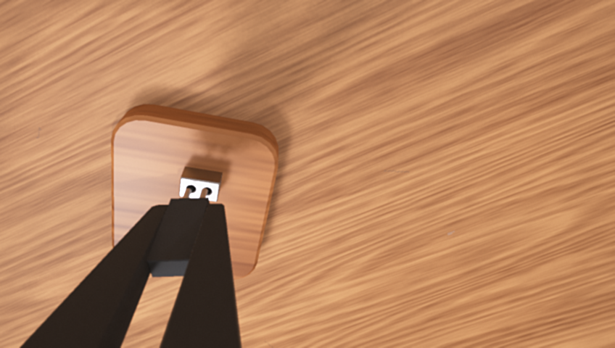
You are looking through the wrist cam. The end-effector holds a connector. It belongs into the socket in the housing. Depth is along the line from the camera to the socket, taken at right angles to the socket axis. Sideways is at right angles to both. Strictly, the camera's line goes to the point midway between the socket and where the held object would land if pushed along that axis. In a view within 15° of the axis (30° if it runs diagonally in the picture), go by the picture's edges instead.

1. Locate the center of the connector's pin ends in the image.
[196, 190]

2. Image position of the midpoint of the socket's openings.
[199, 190]

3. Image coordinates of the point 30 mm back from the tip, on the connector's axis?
[174, 261]

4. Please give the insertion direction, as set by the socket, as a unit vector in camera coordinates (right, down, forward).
[-0.06, -0.51, 0.86]

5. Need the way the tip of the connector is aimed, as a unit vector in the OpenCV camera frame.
[-0.03, -0.57, 0.82]

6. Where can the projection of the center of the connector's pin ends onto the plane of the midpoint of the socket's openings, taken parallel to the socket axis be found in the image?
[198, 184]

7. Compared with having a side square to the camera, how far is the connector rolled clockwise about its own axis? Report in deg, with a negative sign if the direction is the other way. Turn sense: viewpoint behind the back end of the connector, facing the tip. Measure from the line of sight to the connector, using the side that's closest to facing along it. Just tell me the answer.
-23

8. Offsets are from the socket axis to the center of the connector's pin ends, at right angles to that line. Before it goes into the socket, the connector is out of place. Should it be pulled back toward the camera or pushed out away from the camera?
Pushed out

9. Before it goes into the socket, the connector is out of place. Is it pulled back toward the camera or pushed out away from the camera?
Pulled back

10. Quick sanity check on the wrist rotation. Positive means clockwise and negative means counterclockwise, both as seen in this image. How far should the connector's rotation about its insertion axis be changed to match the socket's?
14°

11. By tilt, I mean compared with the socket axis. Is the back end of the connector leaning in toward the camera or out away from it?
away

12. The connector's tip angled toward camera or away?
toward
